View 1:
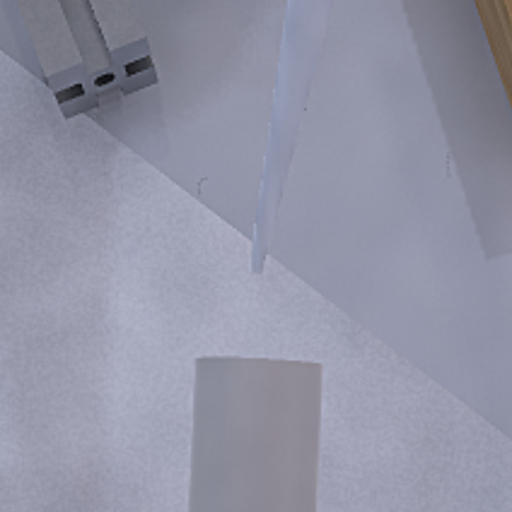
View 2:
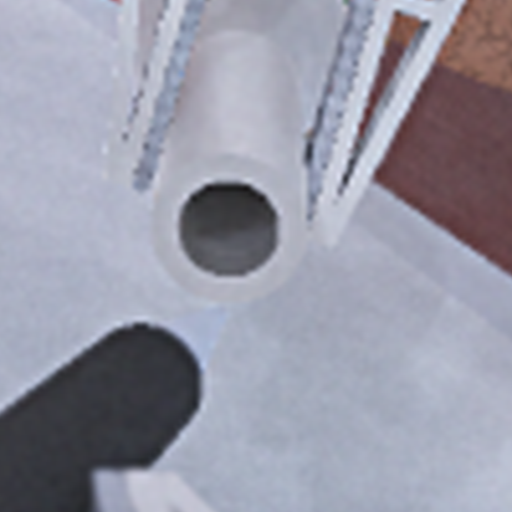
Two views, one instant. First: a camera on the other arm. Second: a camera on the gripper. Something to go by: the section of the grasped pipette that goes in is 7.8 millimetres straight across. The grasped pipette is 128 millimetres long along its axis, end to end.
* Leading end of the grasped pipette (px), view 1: (254, 272)
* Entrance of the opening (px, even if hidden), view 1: (258, 362)
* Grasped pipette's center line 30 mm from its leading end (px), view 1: (304, 30)
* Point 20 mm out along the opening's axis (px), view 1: (266, 196)
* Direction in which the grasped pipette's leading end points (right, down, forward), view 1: [-0.19, 0.98, 0.10]
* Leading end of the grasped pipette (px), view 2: (219, 312)
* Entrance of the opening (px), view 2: (228, 229)
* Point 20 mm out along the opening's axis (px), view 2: (225, 293)
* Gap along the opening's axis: 11 mm
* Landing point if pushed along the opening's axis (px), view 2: (221, 276)
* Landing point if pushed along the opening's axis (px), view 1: (250, 363)
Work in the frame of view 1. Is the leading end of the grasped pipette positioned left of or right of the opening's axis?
Left
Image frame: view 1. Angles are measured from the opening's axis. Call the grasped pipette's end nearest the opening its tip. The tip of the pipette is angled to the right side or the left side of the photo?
It is angled to the left side.
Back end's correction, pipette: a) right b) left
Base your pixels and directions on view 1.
b
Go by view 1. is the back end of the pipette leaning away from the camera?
no
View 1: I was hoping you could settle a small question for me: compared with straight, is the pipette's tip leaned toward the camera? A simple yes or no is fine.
No
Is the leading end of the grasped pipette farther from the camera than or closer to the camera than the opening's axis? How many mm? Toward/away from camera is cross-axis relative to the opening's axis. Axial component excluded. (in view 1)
Farther, 5 mm
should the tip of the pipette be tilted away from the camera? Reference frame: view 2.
no
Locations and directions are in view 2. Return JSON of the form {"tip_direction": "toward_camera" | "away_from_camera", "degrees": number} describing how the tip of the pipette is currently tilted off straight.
{"tip_direction": "away_from_camera", "degrees": 12.4}
